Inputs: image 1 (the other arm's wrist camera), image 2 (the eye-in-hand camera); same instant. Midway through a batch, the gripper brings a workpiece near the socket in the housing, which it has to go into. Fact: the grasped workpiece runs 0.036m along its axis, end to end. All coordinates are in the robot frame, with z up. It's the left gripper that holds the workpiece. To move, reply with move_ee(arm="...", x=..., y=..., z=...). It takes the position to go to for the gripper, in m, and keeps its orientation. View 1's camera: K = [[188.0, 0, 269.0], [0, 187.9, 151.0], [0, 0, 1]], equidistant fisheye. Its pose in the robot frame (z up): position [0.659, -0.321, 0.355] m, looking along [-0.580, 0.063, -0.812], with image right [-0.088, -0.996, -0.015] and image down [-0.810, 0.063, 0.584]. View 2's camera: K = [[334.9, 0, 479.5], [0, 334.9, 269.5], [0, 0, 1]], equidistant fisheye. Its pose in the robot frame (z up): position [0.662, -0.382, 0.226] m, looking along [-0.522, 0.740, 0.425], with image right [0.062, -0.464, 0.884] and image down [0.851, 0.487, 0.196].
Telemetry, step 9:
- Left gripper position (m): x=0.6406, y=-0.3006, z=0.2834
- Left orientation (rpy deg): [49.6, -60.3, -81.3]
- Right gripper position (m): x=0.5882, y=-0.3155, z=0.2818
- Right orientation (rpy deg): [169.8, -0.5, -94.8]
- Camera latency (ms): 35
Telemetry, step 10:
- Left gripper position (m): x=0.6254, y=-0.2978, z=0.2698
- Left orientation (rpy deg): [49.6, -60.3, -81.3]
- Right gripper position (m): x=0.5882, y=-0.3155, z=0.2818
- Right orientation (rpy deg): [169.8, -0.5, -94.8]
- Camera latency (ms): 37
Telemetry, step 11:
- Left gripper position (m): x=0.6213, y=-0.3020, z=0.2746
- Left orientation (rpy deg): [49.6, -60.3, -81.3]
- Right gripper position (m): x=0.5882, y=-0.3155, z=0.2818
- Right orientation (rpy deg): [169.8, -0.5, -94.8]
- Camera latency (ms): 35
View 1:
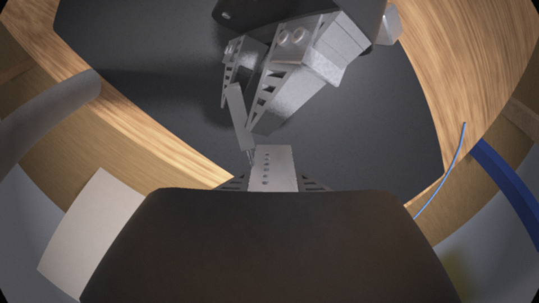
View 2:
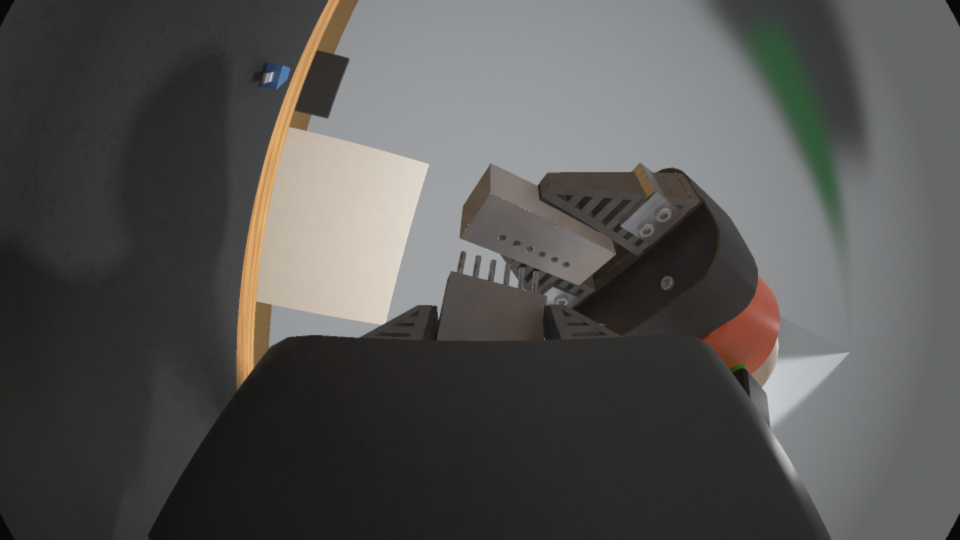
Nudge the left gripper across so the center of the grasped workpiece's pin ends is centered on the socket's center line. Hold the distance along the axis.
move_ee(arm="left", x=0.6219, y=-0.3102, z=0.2832)

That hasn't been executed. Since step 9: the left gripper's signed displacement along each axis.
x=-0.0193, y=-0.0014, z=-0.0088

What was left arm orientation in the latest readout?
[49.6, -60.3, -81.3]
